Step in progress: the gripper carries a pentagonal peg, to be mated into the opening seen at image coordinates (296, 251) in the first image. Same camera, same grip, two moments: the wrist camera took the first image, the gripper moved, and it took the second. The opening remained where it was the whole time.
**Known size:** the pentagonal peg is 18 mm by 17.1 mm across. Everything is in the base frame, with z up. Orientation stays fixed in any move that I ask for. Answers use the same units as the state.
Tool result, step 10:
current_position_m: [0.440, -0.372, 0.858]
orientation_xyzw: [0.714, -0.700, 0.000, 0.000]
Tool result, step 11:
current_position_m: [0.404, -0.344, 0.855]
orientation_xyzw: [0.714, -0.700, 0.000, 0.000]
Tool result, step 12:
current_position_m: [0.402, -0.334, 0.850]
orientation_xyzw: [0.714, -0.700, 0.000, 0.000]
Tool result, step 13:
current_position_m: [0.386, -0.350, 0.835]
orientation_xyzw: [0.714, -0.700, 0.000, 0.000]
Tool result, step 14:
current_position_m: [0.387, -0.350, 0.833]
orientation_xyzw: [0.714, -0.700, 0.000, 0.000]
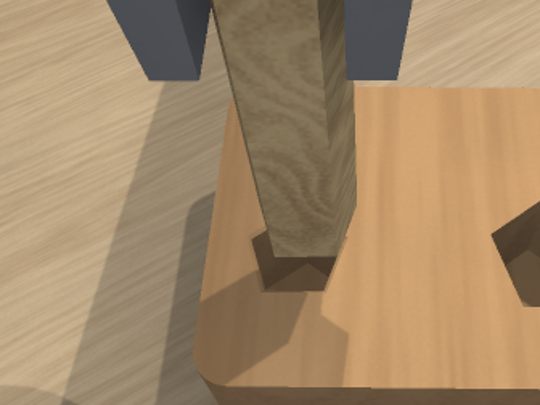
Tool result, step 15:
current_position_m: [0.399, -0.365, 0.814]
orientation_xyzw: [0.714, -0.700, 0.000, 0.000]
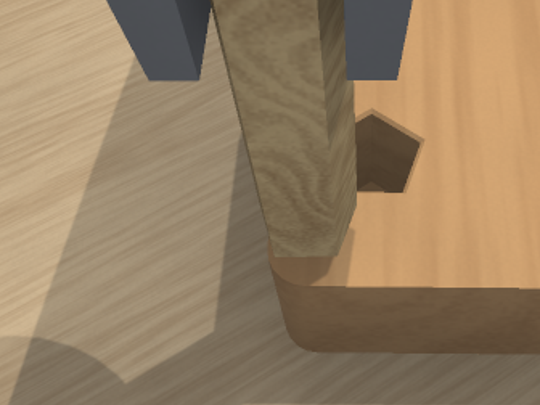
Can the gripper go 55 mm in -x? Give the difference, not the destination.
[-0.055, 0.000, 0.000]
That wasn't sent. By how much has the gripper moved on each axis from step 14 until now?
[0.012, -0.015, -0.019]
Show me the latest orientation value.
[0.714, -0.700, 0.000, 0.000]
